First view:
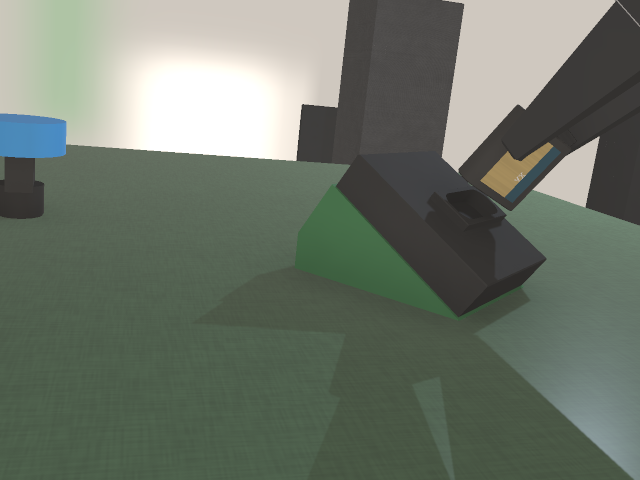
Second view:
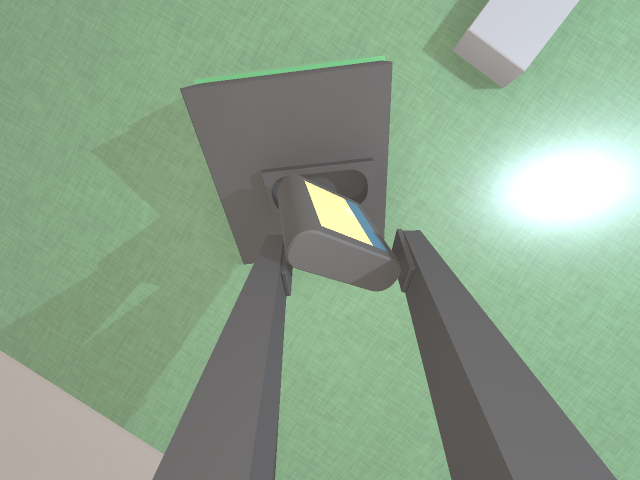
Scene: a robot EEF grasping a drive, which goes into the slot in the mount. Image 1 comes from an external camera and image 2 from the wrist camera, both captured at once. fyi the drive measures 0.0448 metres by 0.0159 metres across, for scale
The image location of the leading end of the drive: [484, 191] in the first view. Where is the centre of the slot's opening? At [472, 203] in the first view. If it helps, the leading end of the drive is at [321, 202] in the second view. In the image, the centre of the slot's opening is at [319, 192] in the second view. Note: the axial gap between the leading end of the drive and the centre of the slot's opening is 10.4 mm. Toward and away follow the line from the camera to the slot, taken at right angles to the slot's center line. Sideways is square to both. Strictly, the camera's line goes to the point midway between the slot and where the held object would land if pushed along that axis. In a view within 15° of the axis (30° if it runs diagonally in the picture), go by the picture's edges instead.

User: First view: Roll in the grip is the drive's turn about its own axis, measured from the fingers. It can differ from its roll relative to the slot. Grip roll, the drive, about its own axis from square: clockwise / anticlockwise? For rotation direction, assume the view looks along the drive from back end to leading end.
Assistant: clockwise
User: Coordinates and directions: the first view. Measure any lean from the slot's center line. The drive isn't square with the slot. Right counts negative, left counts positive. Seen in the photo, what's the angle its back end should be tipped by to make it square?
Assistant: 2.6°
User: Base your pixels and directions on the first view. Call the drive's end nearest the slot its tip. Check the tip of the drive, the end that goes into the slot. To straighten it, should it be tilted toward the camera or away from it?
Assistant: Away from it
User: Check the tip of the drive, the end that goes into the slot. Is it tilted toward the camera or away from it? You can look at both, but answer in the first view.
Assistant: Toward the camera
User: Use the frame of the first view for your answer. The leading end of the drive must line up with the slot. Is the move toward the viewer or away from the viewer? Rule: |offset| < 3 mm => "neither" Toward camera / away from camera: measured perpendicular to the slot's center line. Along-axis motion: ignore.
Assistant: neither
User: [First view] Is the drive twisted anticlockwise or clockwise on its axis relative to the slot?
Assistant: clockwise
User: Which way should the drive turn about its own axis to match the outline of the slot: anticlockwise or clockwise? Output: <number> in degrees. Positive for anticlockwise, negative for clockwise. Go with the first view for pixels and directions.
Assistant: 35.5
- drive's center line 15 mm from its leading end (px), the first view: [502, 172]
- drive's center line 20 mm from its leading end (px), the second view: [330, 223]
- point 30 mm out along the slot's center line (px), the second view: [320, 222]
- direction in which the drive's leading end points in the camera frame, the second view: [-0.19, -0.56, 0.81]
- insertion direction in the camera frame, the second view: [-0.02, -0.58, 0.81]
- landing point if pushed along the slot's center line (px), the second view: [321, 193]
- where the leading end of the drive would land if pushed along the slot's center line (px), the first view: [473, 204]
